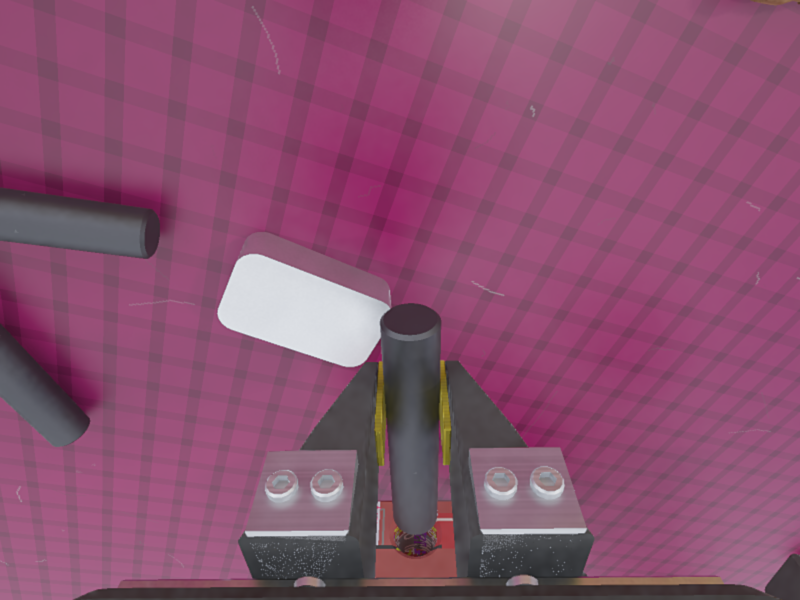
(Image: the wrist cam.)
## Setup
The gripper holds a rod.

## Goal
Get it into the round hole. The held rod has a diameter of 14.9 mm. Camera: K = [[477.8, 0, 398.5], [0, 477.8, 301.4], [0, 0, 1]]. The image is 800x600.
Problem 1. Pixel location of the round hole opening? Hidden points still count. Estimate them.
[415, 532]
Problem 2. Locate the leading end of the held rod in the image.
[415, 514]
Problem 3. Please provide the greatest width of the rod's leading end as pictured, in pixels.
39
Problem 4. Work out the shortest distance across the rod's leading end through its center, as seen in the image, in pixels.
36
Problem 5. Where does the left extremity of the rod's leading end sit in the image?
[395, 515]
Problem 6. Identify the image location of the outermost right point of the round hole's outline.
[437, 532]
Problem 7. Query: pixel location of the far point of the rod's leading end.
[414, 497]
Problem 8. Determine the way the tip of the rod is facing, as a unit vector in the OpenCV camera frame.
[0.03, 0.83, 0.56]
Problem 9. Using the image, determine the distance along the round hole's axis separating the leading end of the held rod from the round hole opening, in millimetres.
10.5
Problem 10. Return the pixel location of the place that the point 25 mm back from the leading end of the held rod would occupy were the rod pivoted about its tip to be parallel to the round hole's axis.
[414, 467]
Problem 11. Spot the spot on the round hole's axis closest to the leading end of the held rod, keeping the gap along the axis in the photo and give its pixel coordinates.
[415, 515]
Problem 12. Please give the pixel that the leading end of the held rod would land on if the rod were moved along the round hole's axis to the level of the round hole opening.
[415, 532]
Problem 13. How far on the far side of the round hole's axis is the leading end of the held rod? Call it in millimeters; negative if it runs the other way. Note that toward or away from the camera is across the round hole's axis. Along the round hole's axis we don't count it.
0.1
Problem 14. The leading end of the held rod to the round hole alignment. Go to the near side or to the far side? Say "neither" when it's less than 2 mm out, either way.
neither
